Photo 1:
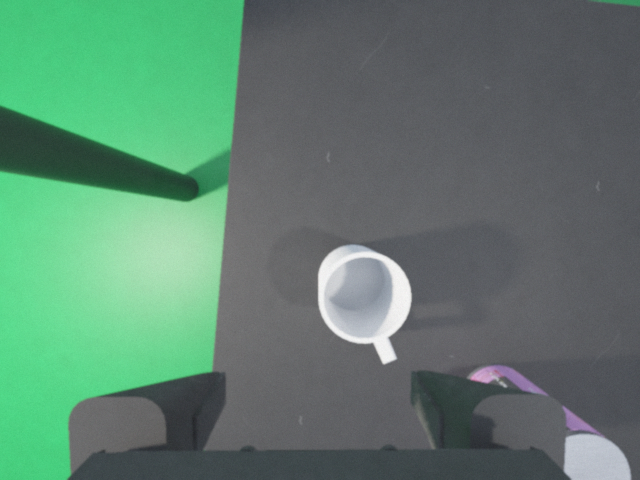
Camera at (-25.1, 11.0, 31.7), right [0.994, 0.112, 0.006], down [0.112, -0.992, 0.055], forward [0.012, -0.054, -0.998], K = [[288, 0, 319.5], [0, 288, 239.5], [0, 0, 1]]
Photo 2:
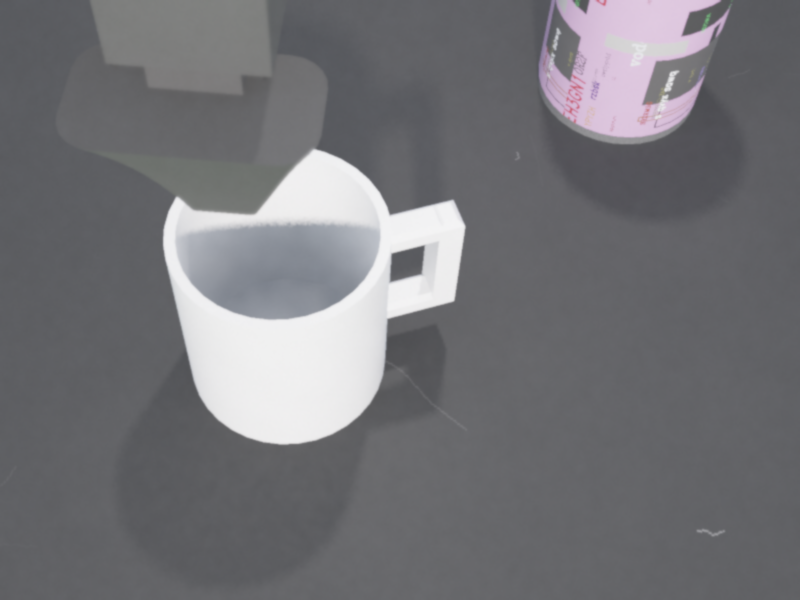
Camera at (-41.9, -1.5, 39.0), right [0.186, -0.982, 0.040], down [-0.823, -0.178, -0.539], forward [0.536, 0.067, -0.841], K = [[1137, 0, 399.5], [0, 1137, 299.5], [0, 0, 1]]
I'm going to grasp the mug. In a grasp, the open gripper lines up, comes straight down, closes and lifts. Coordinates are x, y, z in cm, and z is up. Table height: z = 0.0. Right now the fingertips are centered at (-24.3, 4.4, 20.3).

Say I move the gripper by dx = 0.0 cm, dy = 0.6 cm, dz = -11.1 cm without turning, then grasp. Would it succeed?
No.

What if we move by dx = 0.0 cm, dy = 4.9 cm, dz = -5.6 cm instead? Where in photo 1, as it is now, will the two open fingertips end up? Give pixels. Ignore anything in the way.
(264, 253) and (391, 253)

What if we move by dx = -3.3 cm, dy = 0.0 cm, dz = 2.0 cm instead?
(110, 410) and (333, 409)

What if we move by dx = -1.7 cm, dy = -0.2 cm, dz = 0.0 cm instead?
(184, 388) and (369, 387)

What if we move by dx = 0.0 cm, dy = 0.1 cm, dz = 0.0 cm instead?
(226, 384) and (410, 383)
